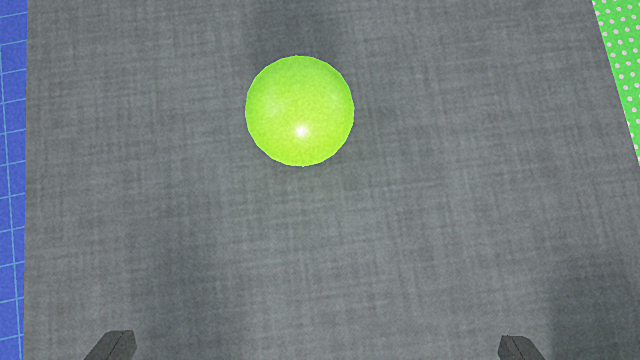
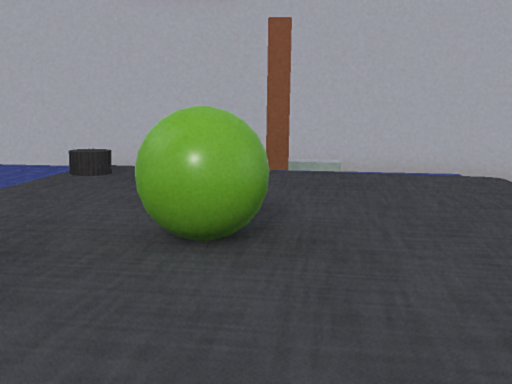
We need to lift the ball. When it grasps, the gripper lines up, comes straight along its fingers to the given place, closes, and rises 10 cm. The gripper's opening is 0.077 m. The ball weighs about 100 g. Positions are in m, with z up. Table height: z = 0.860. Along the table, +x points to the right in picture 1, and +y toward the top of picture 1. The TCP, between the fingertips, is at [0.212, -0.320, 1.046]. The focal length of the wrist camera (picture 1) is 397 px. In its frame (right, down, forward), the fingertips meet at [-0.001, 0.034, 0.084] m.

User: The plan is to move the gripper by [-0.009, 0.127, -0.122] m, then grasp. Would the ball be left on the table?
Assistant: Yes

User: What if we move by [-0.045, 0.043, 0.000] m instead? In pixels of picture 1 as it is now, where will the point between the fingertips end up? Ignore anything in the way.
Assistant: [123, 144]

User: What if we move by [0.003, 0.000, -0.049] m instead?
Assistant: [327, 310]

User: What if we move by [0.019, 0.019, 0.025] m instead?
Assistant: [432, 245]

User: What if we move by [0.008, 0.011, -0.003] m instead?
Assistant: [354, 284]
